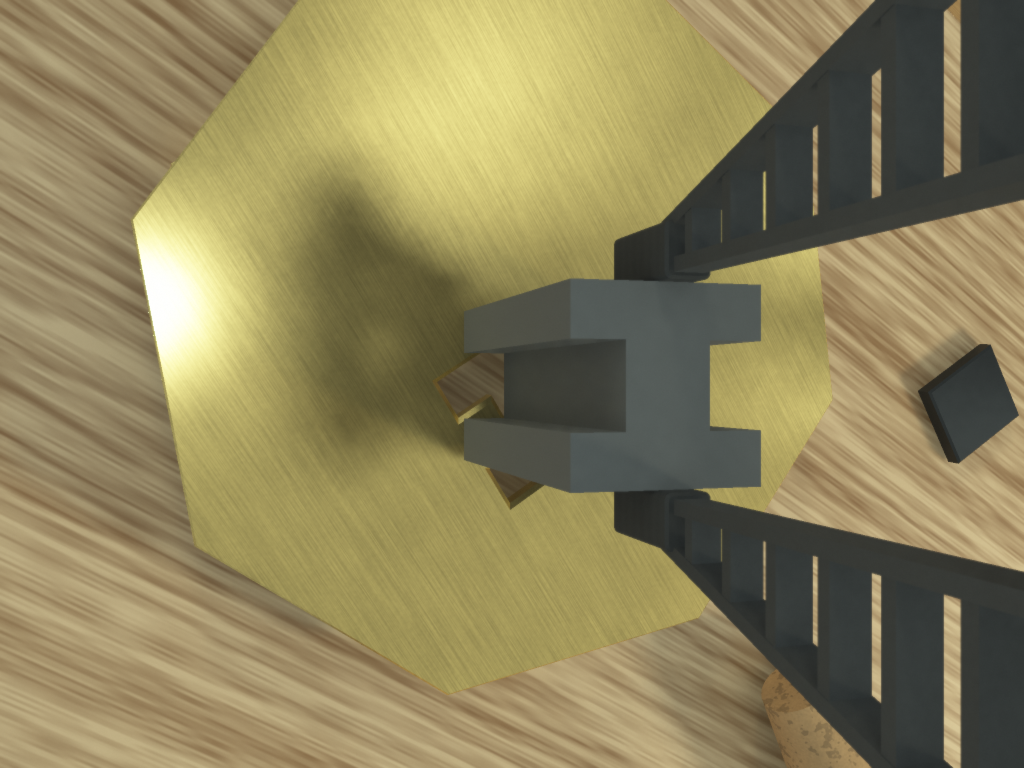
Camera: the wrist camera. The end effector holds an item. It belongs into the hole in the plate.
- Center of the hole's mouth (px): [534, 403]
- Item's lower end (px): [534, 385]
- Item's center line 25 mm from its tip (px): [573, 385]
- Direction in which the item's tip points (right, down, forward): [-0.29, 0.00, 0.96]
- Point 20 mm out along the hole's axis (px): [571, 413]
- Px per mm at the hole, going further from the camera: 4.2
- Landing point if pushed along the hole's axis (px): [530, 384]
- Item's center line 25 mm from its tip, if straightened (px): [583, 395]

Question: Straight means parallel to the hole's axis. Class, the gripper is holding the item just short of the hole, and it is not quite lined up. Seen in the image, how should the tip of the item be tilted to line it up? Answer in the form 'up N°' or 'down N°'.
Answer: up 3°

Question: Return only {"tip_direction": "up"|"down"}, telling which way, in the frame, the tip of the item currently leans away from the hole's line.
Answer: {"tip_direction": "down"}

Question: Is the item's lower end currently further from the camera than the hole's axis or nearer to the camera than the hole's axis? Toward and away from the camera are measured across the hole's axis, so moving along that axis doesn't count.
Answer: Nearer

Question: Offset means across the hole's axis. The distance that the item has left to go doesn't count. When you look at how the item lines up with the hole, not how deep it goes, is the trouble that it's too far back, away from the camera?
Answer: No

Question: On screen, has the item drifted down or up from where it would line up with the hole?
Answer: Up

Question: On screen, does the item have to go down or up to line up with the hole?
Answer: Down

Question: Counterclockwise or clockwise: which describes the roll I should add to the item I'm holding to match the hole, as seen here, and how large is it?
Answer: Counterclockwise, 33°.

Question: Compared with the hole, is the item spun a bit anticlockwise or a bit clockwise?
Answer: clockwise

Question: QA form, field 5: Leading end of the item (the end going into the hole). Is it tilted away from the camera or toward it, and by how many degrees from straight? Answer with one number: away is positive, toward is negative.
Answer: 5°
